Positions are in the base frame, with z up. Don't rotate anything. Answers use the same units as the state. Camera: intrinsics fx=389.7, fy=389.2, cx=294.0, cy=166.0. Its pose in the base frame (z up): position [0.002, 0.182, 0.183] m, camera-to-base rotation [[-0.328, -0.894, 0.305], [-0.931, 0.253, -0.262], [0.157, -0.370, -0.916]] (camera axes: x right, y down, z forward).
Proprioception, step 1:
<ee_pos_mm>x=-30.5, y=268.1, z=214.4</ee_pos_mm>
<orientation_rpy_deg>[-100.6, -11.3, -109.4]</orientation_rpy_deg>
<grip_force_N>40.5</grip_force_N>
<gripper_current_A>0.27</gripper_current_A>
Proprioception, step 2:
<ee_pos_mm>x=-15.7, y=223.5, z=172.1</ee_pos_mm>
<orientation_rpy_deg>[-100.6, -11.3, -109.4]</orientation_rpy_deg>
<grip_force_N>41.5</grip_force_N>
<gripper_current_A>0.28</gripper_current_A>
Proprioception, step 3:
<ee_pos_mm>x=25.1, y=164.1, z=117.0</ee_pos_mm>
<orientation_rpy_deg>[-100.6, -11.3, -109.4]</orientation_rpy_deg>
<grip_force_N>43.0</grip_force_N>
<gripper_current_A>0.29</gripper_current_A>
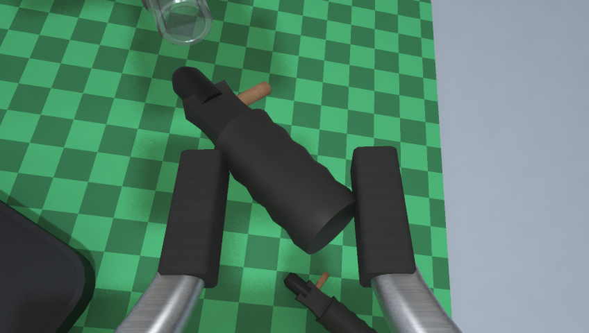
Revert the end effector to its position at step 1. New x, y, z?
x=-30.5, y=268.1, z=214.4
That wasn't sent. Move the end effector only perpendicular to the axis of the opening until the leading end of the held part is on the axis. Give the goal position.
x=27.3, y=161.2, z=127.1
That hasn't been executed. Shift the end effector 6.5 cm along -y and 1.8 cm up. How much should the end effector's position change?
x=0.0, y=-65.0, z=18.0
